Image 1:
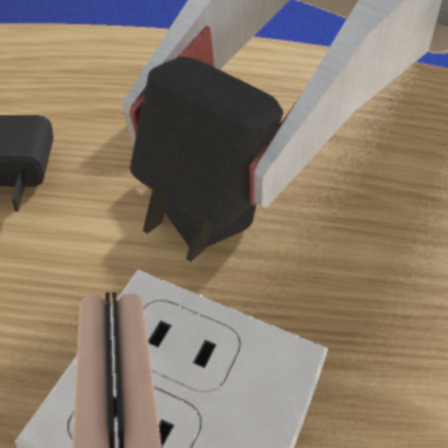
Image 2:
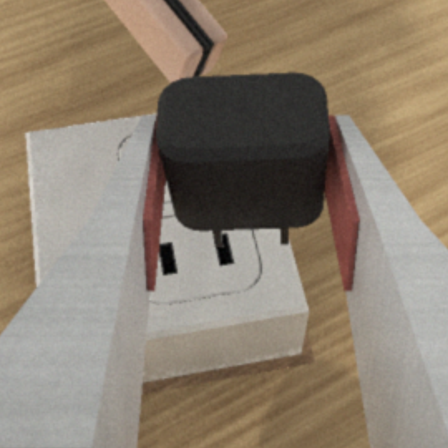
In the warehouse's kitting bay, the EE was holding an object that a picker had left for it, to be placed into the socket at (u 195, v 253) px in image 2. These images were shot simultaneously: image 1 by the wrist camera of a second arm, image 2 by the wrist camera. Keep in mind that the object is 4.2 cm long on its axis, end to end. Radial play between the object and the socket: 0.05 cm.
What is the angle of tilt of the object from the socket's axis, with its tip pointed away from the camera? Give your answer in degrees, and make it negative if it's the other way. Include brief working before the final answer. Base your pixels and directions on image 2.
If it were straight, the object would be seen about 32° from end-on
It's seen about 26° from end-on
Its tail end leans 32 - 26 = 6° towards the camera, so its tip points away from the camera
Answer: +6

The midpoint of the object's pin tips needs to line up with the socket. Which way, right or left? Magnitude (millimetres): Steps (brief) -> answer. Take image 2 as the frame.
Tip at (251, 232), socket at (195, 253)
Gap along the axis ≈ 22.5 mm
Pushed straight in, it lands at (248, 286)
Its miss has a component of 52.5 px right
Scale that way ≈ 4.54 px/mm
Offset = 52.5 / 4.54 = 11.6 mm
Answer: Left, 11.6 mm

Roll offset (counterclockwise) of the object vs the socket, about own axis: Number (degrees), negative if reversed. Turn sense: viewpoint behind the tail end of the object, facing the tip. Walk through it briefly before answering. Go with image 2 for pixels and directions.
Across its tip, its midline runs from (215, 233) to (287, 231)
Matched to the socket, that would run from (215, 239) to (286, 225)
So it's rolled about 11° clockwise
Answer: -11

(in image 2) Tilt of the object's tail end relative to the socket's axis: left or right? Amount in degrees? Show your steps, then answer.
Tip at (251, 232)
30 mm back along its center line: (244, 151)
If it were straight, that would be at (256, 137)
The difference has a component of 12.2 px left
At about 6.02 px/mm, that's 12.2 / 6.02 = 2.0 mm
Its tail end leans asin(2.0 / 30) = 4° that way, so its tip points right
Answer: Left, 4°

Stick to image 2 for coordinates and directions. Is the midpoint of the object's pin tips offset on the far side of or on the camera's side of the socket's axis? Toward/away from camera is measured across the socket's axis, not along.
Camera's side

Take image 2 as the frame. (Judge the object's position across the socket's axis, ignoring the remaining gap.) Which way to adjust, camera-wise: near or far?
Far.
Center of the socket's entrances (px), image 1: (181, 343)
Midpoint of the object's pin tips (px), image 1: (173, 241)
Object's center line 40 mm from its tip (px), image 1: (215, 92)
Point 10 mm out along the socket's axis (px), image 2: (194, 230)
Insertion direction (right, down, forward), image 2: [0.00, 0.59, 0.80]
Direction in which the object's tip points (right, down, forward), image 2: [0.07, 0.52, 0.85]
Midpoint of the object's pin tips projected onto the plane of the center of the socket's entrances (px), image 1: (164, 301)

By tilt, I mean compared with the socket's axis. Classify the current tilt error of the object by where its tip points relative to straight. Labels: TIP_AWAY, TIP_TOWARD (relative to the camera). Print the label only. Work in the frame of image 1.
TIP_TOWARD

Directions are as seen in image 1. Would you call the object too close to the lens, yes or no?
No
